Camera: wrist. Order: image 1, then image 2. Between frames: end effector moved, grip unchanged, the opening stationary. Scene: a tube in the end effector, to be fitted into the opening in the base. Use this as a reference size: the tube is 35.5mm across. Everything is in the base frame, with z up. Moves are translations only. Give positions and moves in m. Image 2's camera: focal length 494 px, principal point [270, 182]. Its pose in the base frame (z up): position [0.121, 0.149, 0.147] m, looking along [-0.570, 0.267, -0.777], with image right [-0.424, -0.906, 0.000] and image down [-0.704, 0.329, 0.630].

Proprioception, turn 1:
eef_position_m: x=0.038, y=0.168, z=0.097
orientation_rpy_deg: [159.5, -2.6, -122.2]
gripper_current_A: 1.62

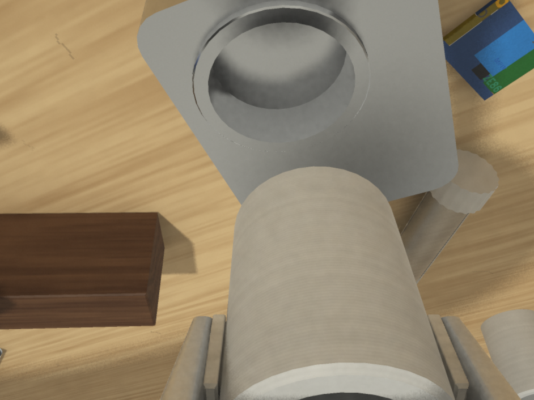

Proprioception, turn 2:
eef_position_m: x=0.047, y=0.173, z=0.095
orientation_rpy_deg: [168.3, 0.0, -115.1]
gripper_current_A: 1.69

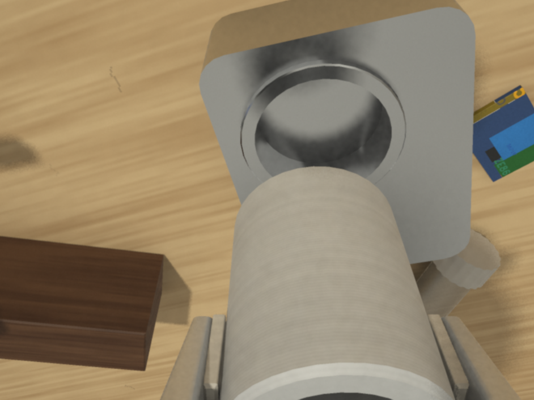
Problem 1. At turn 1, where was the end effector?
x=0.038, y=0.168, z=0.097
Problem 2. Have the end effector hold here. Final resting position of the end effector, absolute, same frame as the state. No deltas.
x=0.047, y=0.173, z=0.095
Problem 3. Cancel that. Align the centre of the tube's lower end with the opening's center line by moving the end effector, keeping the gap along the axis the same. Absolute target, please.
x=0.045, y=0.169, z=0.095
